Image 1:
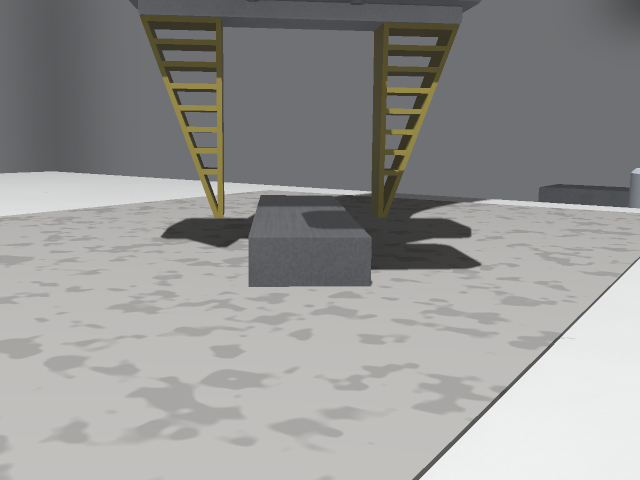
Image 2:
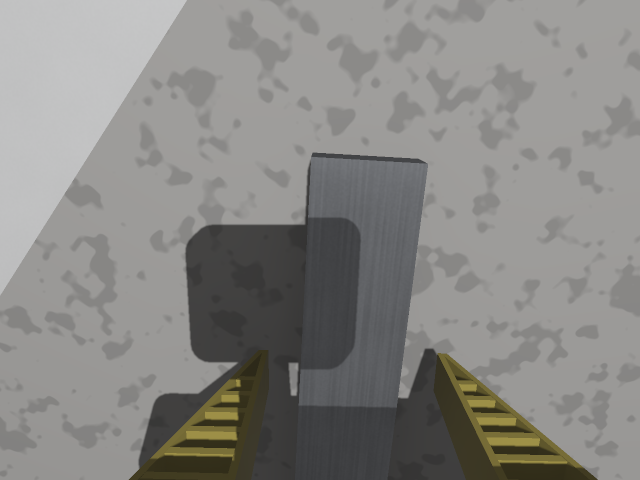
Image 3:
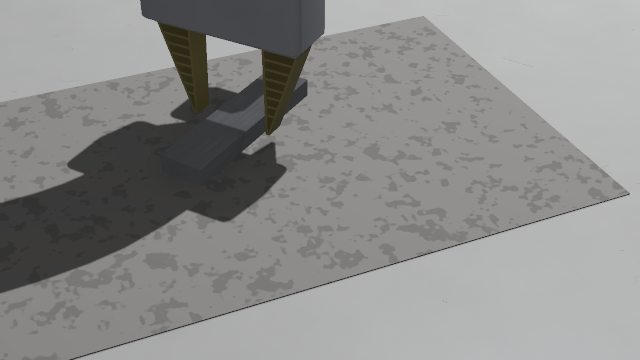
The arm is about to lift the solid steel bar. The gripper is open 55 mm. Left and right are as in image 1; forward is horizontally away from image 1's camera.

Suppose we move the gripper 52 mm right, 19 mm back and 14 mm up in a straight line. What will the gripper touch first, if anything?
Nothing
